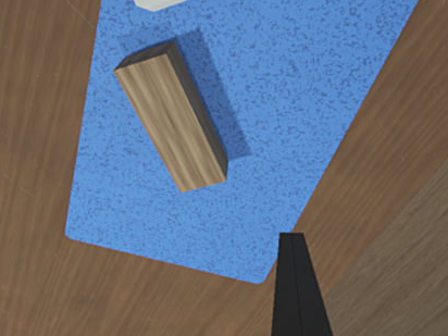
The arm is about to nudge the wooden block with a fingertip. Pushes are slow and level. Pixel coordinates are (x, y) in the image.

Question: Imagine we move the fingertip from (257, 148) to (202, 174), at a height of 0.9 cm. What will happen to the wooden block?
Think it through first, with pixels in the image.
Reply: In the image, it goes mostly left.
The center of mass is at (177, 121).
The push's line passes below the center of mass.
Pushing left, below the center of mass, turns it clockwise.
Answer: It slides, and turns clockwise by about 20° (seen from above).
